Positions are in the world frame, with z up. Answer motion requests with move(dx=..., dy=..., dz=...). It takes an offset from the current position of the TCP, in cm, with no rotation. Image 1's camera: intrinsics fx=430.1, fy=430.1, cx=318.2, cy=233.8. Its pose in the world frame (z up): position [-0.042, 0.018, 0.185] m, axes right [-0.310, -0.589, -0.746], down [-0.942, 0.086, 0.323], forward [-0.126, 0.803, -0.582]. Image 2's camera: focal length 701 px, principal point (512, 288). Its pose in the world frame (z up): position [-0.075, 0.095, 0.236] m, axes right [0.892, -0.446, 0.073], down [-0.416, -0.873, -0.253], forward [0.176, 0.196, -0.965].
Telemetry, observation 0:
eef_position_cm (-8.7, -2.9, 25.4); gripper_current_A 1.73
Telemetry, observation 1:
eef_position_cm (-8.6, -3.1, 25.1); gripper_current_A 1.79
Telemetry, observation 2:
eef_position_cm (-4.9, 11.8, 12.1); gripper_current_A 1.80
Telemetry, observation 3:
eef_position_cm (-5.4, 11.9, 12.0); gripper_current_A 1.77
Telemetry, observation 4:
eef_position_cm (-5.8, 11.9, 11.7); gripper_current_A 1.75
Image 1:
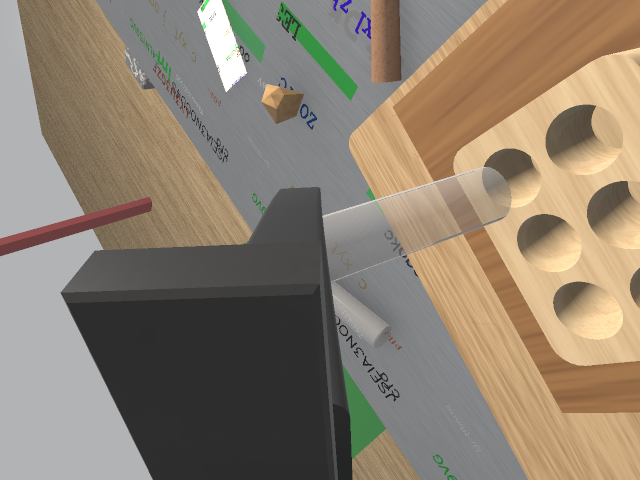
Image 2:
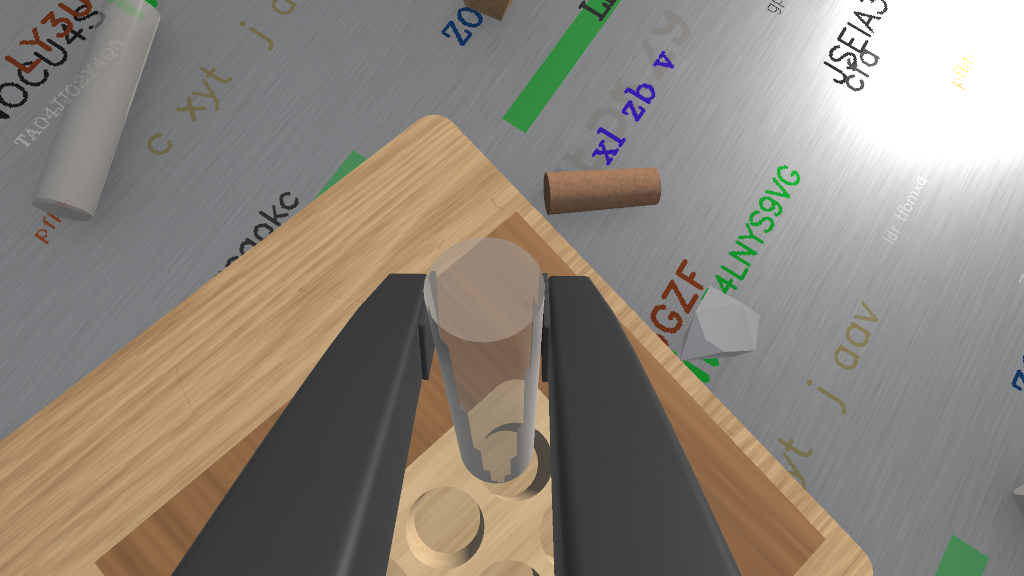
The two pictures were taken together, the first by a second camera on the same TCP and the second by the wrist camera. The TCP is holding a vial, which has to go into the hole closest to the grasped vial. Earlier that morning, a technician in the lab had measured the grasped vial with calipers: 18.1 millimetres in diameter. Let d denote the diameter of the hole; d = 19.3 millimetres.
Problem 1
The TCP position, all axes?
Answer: (-5.8, 11.9, 11.7)
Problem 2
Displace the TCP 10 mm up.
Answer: move(dx=0.0, dy=0.0, dz=1.0)
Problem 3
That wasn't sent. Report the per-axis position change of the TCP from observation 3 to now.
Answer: (-0.4, 0.0, -0.3)
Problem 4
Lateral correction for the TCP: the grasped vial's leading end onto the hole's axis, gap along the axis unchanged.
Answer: move(dx=0.3, dy=-0.5, dz=0.0)
